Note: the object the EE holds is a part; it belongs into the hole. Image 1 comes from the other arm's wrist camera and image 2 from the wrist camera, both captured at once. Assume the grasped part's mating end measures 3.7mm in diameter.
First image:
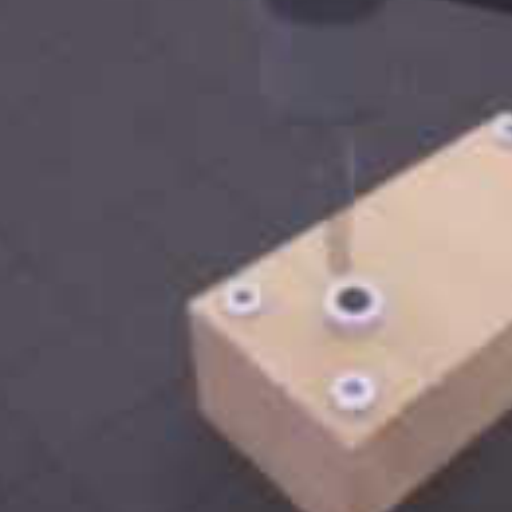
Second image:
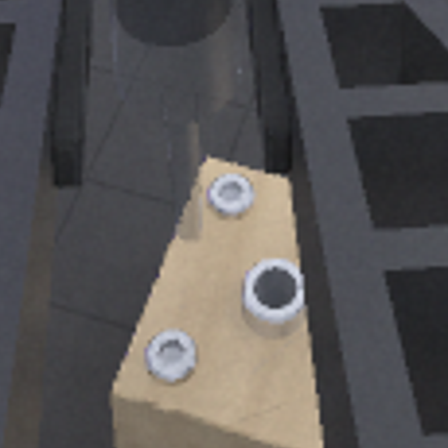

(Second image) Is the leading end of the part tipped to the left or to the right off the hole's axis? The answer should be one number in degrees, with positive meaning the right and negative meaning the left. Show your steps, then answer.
Leading end at (189,230)
30 mm back along its center line: (176,39)
If it were straight, that would be at (183,55)
The difference has a component of 8.4 px to the left
At about 9.97 px/mm, that's 8.4 / 9.97 = 0.8 mm
Its tail end leans asin(0.8 / 30) = 2° that way, so its leading end points to the right
Answer: +2
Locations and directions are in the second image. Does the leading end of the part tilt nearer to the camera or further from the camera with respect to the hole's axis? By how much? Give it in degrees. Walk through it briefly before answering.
If it were straight, the part would be seen about 33° from end-on
It's seen about 37° from end-on
Its tail end leans 37 - 33 = 4° further from the camera, so its leading end points nearer to the camera
Answer: Nearer, 4 degrees
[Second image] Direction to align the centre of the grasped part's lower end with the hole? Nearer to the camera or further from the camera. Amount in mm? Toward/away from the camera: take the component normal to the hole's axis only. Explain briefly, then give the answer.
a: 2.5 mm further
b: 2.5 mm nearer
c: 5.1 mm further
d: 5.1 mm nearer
The second image: leading end at (189,230), hole at (275,287)
The first image: leading end at (340,267), hole at (354,299)
Let g be the gap along the axis, d the offset away from the second image's camera, and s the offset to the right in the second image
s ≈ -10.0 mm
In the second image it looks 5.6 mm out along the axis: 0.51 g + 0.86 d + 0.05 s = 5.6
In the first image it looks -1.8 mm across the axis (right is positive): -0.91 d + 0.41 s = -1.8
Solving: g = 16.2 mm, d = -2.5 mm
Answer: a
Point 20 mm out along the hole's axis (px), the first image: (362,187)
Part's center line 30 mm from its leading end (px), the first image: (328,40)
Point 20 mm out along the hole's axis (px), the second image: (278,188)
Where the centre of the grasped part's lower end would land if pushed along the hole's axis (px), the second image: (191,310)
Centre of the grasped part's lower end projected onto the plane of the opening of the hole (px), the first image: (335,355)
